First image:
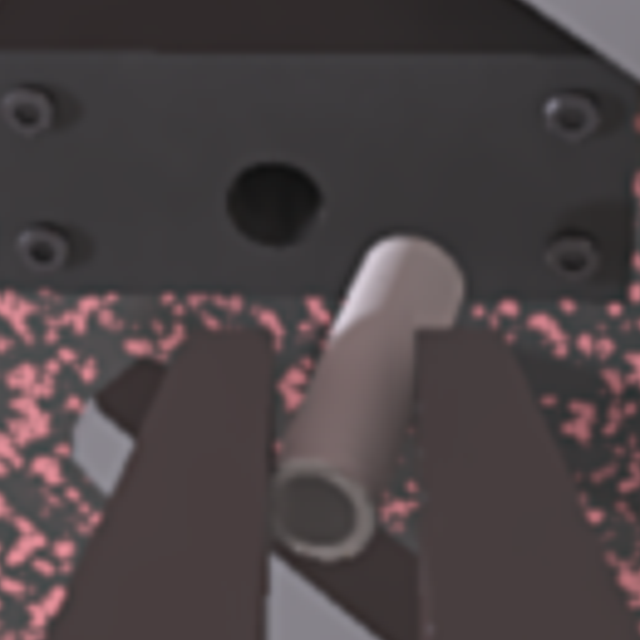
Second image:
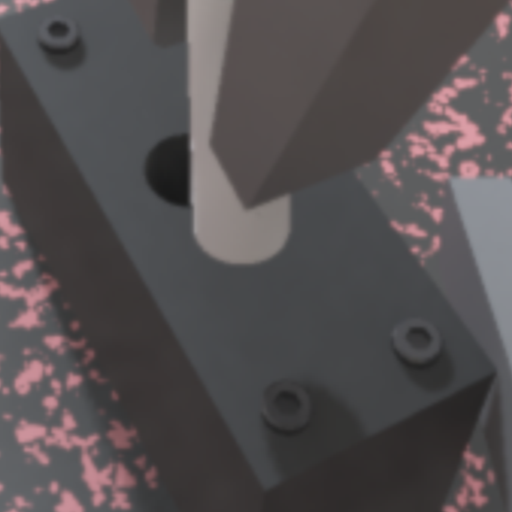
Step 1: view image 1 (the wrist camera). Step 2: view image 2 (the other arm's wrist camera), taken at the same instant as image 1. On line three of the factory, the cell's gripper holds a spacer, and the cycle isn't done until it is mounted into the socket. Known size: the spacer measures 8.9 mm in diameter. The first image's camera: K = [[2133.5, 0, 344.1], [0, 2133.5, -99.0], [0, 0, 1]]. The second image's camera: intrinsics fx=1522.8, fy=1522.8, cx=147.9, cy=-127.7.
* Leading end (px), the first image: (412, 282)
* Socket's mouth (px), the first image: (275, 204)
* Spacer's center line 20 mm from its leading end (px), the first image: (354, 418)
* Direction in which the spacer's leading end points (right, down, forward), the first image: [0.26, -0.38, 0.89]
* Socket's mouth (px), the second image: (187, 170)
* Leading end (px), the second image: (241, 226)
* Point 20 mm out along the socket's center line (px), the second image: (199, 47)
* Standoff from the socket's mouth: 9.3 mm
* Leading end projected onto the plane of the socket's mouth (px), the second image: (233, 278)
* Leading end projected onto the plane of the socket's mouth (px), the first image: (419, 226)
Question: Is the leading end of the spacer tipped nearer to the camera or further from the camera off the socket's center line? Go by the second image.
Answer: Nearer
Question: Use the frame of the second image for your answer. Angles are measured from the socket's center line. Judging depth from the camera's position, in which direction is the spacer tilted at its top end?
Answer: Away from the camera's position
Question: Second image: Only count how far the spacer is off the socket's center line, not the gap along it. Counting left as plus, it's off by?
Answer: -5.8 mm
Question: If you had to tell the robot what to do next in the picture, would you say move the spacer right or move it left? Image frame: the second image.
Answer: I'd say move it left.
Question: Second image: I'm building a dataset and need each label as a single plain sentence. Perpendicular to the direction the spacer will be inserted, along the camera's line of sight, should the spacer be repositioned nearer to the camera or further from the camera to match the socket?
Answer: It should be repositioned further from the camera.
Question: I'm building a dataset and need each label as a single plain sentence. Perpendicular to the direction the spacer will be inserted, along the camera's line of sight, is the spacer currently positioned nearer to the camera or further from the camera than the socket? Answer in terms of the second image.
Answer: It is positioned nearer to the camera.
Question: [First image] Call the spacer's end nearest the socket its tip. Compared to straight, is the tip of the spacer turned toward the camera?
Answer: Yes
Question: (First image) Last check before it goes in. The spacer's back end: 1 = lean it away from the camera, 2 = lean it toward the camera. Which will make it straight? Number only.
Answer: 2
